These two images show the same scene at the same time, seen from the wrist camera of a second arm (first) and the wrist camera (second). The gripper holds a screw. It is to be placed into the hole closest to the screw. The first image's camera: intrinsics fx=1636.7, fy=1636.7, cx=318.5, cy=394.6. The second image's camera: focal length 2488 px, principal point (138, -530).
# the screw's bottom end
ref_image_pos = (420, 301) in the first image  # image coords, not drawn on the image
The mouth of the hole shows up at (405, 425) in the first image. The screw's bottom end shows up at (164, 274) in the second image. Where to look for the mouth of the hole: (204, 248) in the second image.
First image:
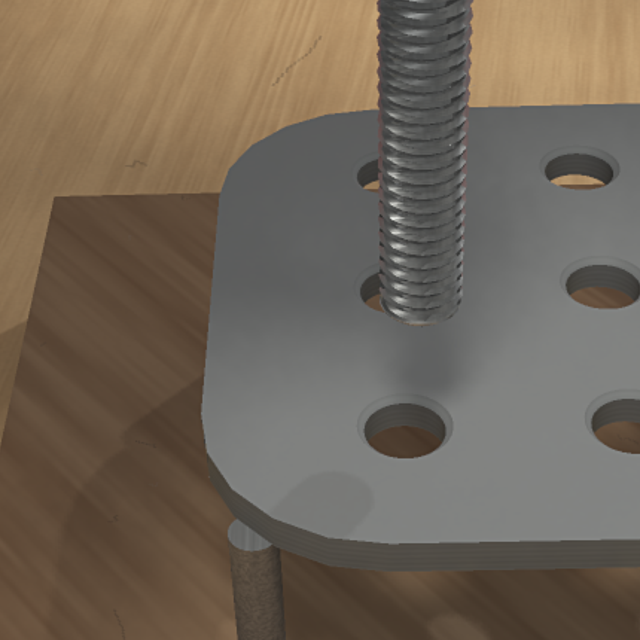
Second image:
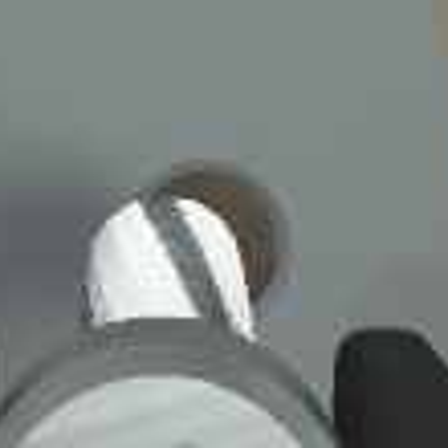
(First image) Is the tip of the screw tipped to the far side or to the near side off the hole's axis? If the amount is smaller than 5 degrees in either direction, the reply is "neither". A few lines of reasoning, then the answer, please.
If it were straight, the screw would be seen about 52° from end-on
It's seen about 50° from end-on
Its tail end leans 52 - 50 = 2° to the near side, so its tip points to the far side
=> neither
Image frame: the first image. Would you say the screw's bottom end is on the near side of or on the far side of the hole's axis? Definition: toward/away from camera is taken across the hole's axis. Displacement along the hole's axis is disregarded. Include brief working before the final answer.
Tip at (420, 301), hole at (405, 425)
Gap along the axis ≈ 14.4 mm
Pushed straight in, it lands at (418, 414)
Its miss has a component of 10.7 px to the far side
Scale that way ≈ 6.68 px/mm
Offset = 10.7 / 6.68 = 1.6 mm
=> Far side
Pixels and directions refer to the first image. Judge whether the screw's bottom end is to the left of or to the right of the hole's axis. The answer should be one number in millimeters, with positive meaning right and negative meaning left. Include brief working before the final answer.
Tip at (420, 301), hole at (405, 425)
Gap along the axis ≈ 14.4 mm
Pushed straight in, it lands at (418, 414)
Its miss has a component of 13.7 px right
Scale that way ≈ 9.97 px/mm
Offset = 13.7 / 9.97 = 1.4 mm
=> 1.4
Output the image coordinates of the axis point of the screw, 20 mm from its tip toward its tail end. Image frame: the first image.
(423, 123)
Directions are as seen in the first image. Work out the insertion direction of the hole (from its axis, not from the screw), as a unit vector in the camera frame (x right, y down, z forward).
[0.03, 0.75, 0.66]
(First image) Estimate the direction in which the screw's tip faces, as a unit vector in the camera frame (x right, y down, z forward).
[0.03, 0.73, 0.68]
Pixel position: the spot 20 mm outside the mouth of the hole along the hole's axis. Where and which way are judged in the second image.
(199, 315)
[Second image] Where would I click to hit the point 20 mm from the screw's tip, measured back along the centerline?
(163, 352)
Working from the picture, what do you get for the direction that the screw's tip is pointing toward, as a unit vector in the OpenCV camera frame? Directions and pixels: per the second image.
[0.01, 0.15, 0.99]
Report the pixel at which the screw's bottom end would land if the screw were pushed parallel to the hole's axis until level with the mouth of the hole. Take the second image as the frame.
(171, 230)
